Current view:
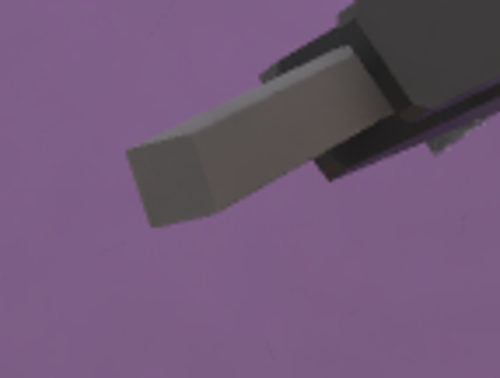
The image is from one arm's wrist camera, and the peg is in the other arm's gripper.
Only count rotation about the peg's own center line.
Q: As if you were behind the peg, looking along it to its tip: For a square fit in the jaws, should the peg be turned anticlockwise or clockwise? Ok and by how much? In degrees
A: clockwise, 19°
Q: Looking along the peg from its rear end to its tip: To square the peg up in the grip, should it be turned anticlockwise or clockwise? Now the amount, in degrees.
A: clockwise, 19°
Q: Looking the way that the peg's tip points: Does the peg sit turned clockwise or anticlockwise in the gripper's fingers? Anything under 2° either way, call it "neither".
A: anticlockwise
